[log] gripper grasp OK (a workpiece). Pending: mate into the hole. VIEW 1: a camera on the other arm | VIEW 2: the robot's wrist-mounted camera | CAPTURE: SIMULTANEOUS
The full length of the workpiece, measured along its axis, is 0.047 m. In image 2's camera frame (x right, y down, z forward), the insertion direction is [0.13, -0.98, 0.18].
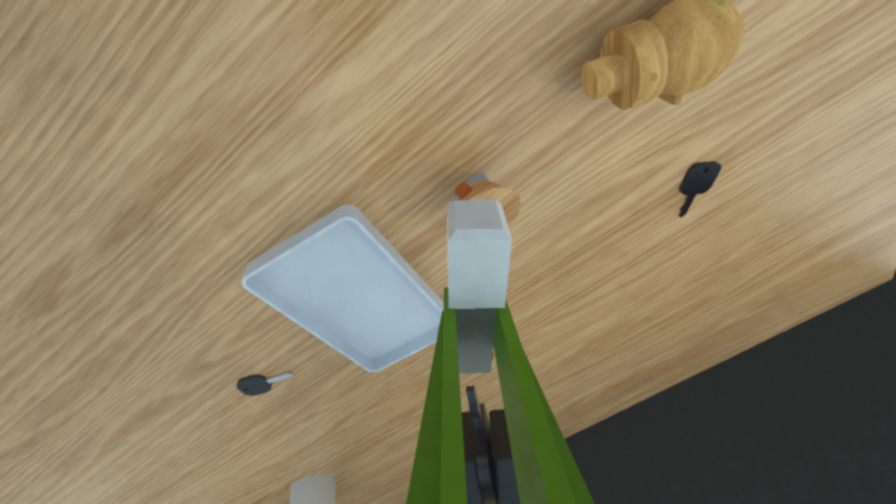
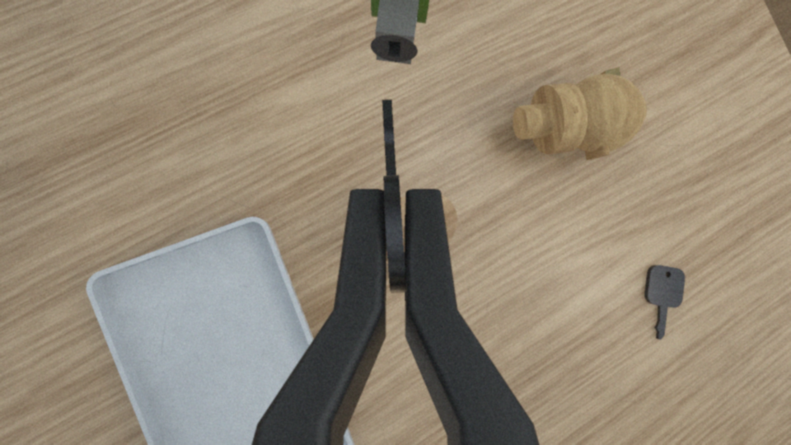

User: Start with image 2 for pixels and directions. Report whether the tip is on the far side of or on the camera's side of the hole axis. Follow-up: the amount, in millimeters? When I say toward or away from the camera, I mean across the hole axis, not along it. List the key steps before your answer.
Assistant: Image 2: tip at (387,101), hole at (394,48)
Image 1: tip at (469,388), hole at (471,353)
Let g be the gap along the axis, d the offset away from image 2's camera, and s the offset to the right in image 2
s ≈ 0.1 mm
In image 2 it looks 12.4 mm out along the axis: 0.86 g + 0.51 d = 12.4
In image 1 it looks 10.1 mm out along the axis: 0.66 g - 0.74 d - 0.11 s = 10.1
Solving: g = 14.7 mm, d = -0.5 mm
Final answer: Camera's side, 0.5 mm
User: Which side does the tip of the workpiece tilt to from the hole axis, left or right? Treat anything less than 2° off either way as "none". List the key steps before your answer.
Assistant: Tip at (387,101)
30 mm back along its center line: (393,218)
If it were straight, that would be at (370,217)
The difference has a component of 23.0 px right
At about 4.19 px/mm, that's 23.0 / 4.19 = 5.5 mm
Its rear end leans asin(5.5 / 30) = 11° that way, so its tip points left
Final answer: Left
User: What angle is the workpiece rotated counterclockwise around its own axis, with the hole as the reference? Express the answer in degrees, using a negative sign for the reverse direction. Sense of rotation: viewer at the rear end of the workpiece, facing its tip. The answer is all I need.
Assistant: 2
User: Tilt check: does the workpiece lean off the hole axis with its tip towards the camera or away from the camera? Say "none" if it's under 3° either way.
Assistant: none
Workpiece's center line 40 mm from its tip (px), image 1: (487,459)
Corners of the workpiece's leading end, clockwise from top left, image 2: (381,99), (391,99), (392,102), (382,102)
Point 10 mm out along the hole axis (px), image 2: (389,84)
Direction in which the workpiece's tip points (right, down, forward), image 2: [-0.06, -0.98, 0.18]
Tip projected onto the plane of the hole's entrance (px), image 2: (394,47)
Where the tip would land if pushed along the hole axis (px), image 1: (471,355)
